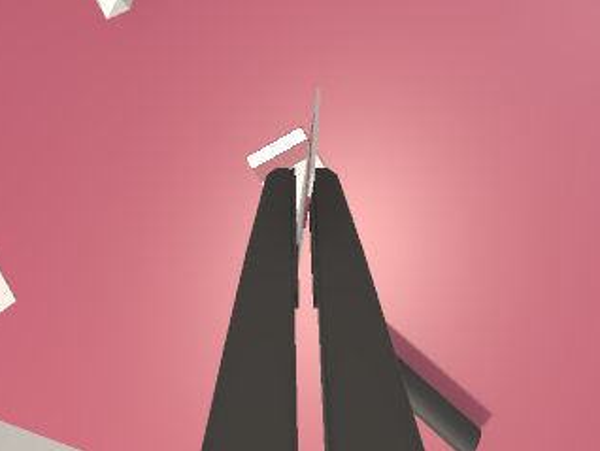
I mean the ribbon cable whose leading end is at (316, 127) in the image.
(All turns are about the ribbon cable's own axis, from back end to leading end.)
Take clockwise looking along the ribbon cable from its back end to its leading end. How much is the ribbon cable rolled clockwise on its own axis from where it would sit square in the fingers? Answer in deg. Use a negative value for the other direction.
-5.6
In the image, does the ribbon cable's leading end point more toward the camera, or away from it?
Toward
